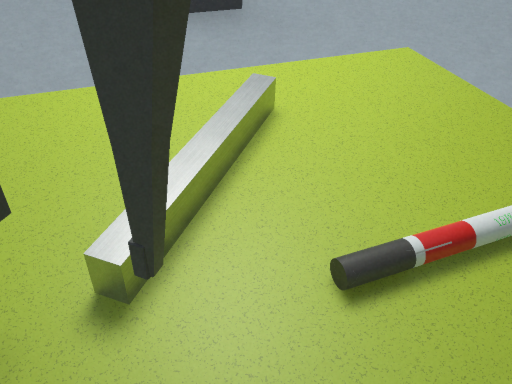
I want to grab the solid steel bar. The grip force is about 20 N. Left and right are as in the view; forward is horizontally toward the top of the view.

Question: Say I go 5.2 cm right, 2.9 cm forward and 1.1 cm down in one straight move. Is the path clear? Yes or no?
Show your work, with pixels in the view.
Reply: Path of the gripper's tip: (68, 242) to (209, 217)
Height above the table: 4.9 cm to 3.8 cm
Nothing is in the way.
Answer: Yes
